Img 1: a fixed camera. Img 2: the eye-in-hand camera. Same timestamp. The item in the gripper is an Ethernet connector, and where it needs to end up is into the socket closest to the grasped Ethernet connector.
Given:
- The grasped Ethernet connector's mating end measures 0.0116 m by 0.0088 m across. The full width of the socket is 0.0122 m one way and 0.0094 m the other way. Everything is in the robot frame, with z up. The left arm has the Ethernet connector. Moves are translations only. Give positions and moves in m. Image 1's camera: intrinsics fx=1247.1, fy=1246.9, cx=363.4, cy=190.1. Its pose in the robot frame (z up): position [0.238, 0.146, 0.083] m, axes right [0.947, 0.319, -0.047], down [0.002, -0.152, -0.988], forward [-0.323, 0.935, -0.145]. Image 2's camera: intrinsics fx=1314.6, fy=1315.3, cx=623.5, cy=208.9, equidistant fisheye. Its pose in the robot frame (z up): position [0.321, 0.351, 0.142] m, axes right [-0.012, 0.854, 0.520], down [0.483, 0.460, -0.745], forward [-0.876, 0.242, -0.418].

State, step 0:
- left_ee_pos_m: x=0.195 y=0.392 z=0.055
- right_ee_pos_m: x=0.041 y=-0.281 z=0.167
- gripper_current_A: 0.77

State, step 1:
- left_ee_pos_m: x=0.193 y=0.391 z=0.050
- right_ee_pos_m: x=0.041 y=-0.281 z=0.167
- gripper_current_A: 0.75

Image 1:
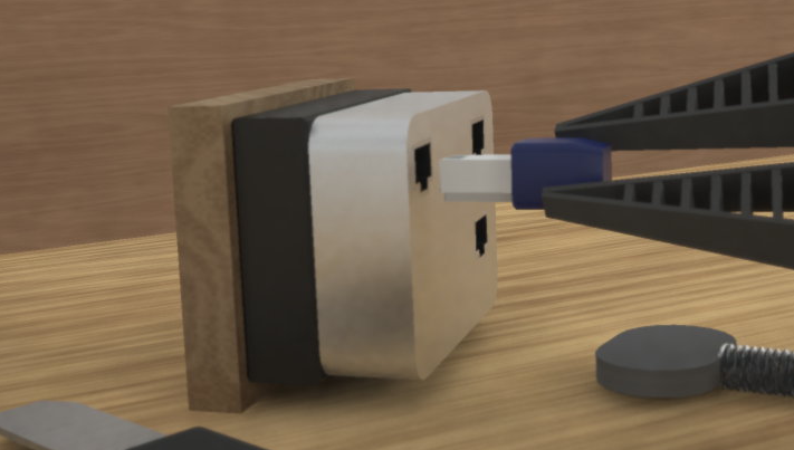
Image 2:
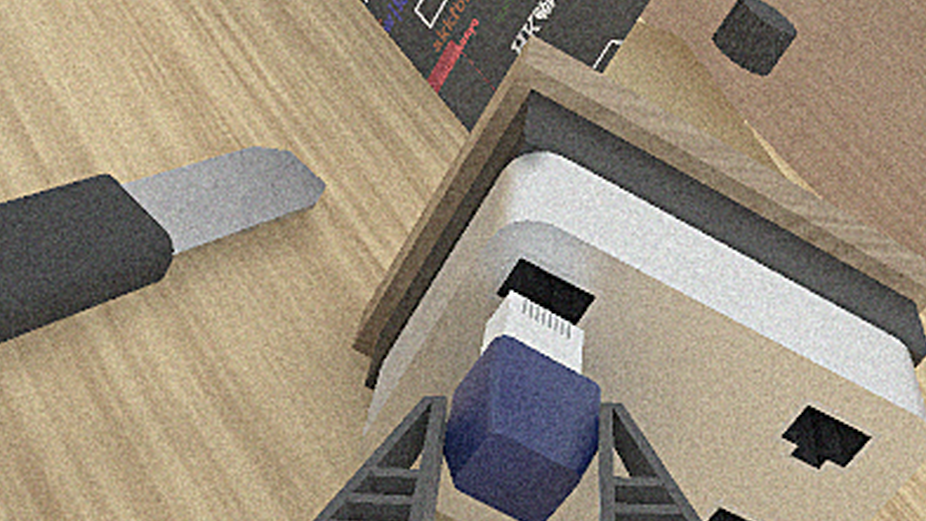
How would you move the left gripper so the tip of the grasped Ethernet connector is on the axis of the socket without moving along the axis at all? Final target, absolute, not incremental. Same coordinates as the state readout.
x=0.193 y=0.391 z=0.052

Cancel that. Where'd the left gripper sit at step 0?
x=0.195 y=0.392 z=0.055

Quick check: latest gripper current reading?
0.75 A

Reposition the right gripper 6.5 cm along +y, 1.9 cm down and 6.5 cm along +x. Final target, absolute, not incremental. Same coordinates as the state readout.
x=0.106 y=-0.216 z=0.148
